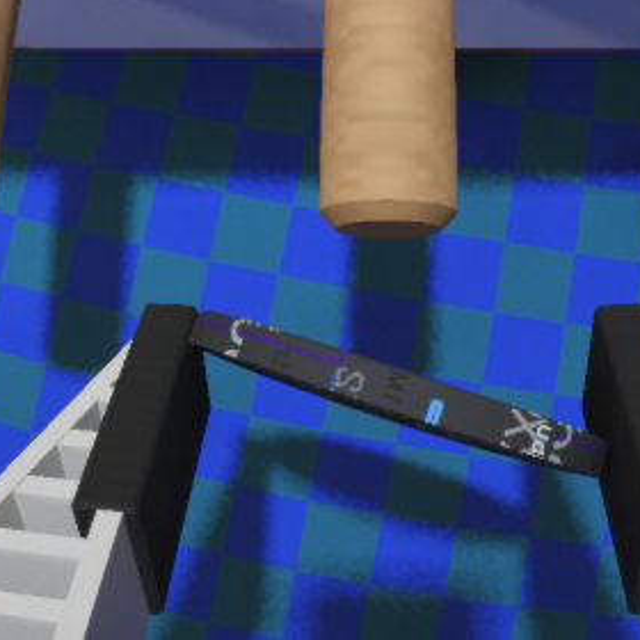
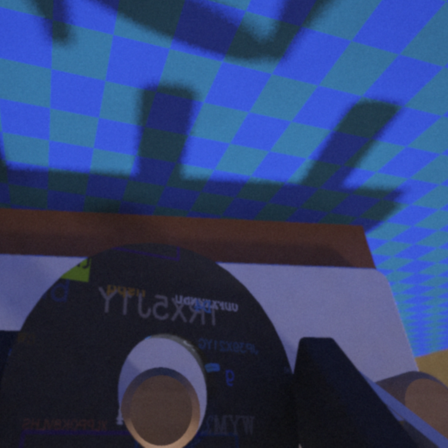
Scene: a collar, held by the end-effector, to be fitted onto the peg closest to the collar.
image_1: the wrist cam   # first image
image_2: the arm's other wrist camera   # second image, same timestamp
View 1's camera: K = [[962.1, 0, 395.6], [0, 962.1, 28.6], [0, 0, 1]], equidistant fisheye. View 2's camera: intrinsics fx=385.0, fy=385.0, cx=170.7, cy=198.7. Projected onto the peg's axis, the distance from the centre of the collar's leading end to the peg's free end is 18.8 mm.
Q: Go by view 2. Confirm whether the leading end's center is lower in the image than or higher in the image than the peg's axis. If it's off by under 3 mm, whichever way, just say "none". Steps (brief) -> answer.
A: Leading end at (160, 392), peg at (161, 409)
Gap along the axis ≈ 18.8 mm
Pushed straight on, it lands at (153, 405)
Its miss has a component of 3.8 px up in the image
Scale that way ≈ 5.47 px/mm
Offset = 3.8 / 5.47 = 0.7 mm
Final answer: none
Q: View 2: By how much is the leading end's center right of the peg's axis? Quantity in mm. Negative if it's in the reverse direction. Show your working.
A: Leading end at (160, 392), peg at (161, 409)
Gap along the axis ≈ 18.8 mm
Pushed straight on, it lands at (153, 405)
Its miss has a component of 7.7 px left
Scale that way ≈ 4.82 px/mm
Offset = 7.7 / 4.82 = 1.6 mm
Final answer: -1.6
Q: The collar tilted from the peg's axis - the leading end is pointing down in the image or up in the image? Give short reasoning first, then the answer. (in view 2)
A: Leading end at (160, 392)
10 mm back along its center line: (187, 385)
If it were straight, that would be at (166, 382)
The difference has a component of 2.8 px down in the image
At about 7.51 px/mm, that's 2.8 / 7.51 = 0.4 mm
Its rear end leans asin(0.4 / 10) = 2° that way, so its leading end points up in the image
Final answer: up
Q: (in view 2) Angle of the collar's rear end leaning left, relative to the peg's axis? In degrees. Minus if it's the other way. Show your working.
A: Leading end at (160, 392)
10 mm back along its center line: (187, 385)
If it were straight, that would be at (166, 382)
The difference has a component of 21.7 px right
At about 6.8 px/mm, that's 21.7 / 6.8 = 3.2 mm
Its rear end leans asin(3.2 / 10) = 19° that way, so its leading end points left
Final answer: -19
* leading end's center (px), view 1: (401, 385)
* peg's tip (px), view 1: (388, 230)
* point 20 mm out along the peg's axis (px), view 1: (388, 395)
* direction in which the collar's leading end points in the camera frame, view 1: [0.32, -0.86, 0.40]
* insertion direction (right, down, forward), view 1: [0.00, -0.92, 0.38]
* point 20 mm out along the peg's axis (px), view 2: (171, 395)
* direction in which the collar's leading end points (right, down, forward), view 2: [-0.41, 0.48, 0.78]
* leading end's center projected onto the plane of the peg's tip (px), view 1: (401, 231)
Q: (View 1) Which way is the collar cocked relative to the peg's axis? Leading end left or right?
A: right
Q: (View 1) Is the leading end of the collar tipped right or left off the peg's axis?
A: right
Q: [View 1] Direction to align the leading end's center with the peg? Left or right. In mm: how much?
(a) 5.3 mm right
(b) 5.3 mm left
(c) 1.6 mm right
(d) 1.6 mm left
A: d
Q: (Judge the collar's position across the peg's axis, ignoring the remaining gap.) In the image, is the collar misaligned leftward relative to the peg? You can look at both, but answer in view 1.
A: No
